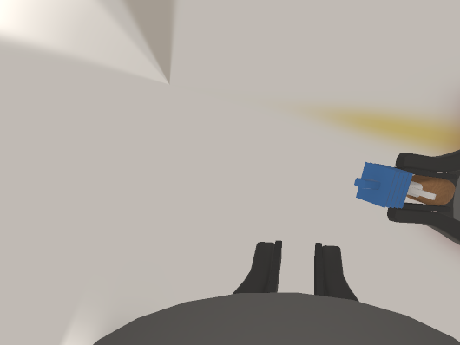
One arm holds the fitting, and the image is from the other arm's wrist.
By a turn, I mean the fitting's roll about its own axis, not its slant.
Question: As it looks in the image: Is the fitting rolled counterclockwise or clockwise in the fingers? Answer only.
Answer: clockwise
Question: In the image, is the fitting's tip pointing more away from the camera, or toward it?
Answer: toward
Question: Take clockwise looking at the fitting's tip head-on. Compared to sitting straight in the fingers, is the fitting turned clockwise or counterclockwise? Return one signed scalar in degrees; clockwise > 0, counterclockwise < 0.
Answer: 8.1
